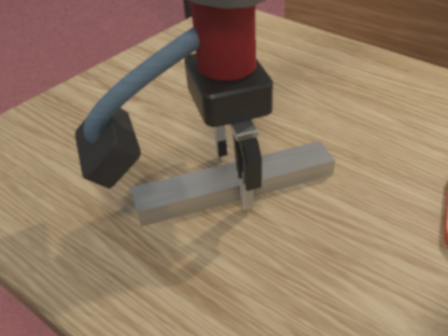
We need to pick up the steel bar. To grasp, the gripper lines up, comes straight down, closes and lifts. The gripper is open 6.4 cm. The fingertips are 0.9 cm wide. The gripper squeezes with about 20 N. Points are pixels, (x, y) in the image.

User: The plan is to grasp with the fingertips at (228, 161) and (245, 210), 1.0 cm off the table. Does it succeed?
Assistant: Yes
